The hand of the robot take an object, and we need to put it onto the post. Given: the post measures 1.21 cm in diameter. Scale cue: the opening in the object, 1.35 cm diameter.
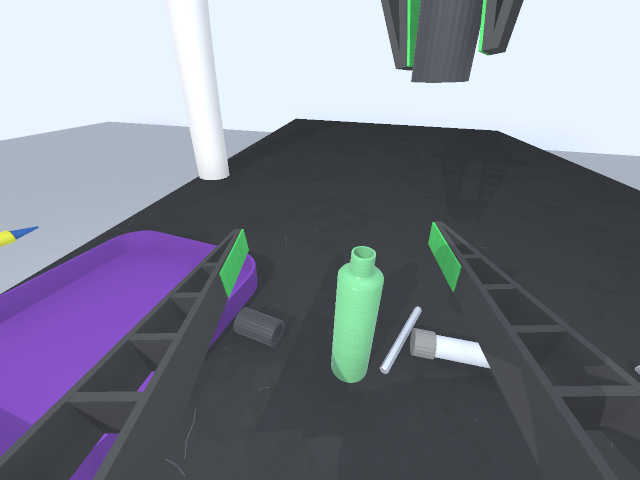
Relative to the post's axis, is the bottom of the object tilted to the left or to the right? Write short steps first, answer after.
Bottom at (439, 81)
20 mm back along its center line: (451, 3)
If it were straight, that would be at (455, 3)
The difference has a component of 4.1 px to the left
At about 3.59 px/mm, that's 4.1 / 3.59 = 1.1 mm
Its rear end leans asin(1.1 / 20) = 3° that way, so its bottom points to the right
Final answer: right
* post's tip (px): (363, 252)
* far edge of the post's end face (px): (365, 246)
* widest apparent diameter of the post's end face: 25 px
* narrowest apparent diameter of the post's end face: 14 px
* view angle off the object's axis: 88°
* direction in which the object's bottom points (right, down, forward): [0.03, 0.85, 0.52]
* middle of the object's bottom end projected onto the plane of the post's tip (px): (400, 260)
